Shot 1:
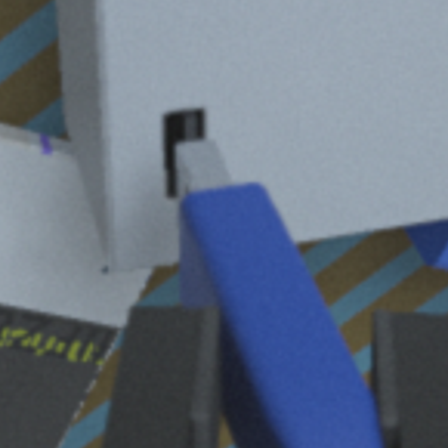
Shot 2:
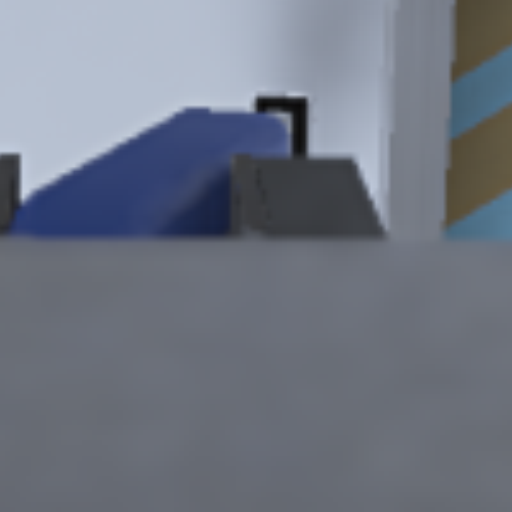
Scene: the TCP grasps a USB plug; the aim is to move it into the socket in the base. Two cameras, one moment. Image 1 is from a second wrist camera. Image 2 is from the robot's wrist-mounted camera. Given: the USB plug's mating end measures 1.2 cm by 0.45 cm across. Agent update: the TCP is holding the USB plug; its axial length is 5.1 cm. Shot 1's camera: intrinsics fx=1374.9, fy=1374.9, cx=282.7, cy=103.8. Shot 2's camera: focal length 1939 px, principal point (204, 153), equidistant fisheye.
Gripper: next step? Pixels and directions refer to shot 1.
It's lined up and straight, so push it straight in.
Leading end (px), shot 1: (195, 183)
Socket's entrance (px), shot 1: (185, 154)
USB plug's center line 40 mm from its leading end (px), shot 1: (300, 423)
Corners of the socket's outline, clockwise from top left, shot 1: (162, 112), (205, 106), (205, 194), (165, 200)
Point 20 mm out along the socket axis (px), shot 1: (227, 254)
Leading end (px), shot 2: (265, 180)
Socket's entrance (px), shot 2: (280, 165)
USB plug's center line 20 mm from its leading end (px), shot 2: (200, 231)
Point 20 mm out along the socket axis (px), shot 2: (221, 212)
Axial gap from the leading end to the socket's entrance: 6.3 mm
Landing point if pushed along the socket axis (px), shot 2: (282, 166)
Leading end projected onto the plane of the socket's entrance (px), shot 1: (183, 153)

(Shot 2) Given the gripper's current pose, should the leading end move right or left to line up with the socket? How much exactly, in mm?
Left, 0.2 mm
